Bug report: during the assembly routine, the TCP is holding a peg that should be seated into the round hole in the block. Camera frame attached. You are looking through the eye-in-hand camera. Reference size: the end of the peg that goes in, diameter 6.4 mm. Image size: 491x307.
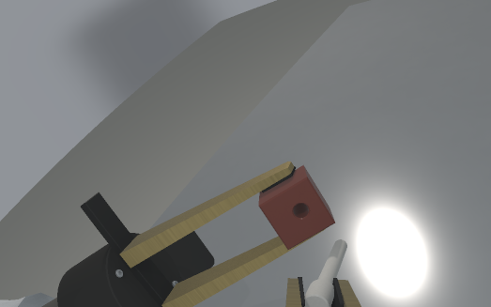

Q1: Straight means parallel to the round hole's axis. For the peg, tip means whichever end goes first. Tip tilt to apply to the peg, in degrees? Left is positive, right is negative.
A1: +14°

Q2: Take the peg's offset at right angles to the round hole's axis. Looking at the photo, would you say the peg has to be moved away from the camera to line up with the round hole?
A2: No

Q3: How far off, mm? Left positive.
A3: -13.3 mm

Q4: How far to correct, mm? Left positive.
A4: 13.3 mm

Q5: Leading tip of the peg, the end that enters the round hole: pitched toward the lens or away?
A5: Away

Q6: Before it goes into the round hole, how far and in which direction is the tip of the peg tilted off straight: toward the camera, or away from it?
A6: 9° away from the camera

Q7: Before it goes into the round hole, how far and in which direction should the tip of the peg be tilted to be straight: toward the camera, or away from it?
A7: 9° toward the camera
